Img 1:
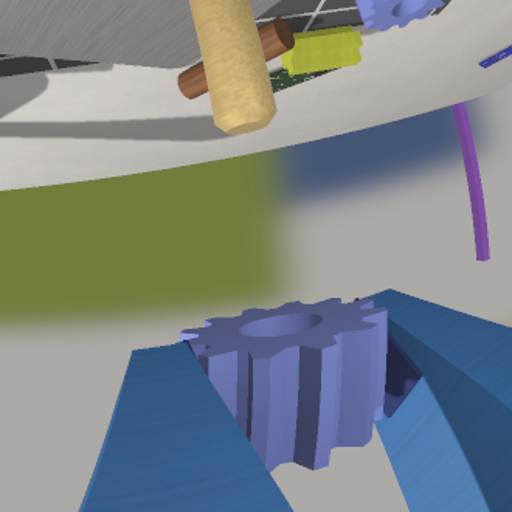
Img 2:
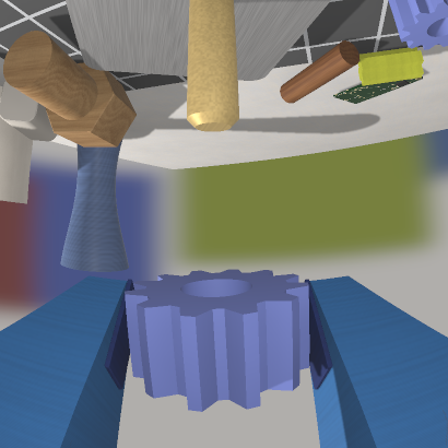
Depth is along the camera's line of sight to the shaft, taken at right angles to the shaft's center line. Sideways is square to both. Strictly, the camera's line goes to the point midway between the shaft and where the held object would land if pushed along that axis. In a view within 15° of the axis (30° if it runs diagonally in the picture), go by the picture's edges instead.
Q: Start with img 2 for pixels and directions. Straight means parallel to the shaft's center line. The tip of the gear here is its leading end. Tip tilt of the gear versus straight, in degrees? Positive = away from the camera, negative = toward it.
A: -2°
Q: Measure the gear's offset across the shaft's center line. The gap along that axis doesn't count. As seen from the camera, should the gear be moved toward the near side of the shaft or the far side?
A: far
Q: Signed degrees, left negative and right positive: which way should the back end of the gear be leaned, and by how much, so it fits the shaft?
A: -2°
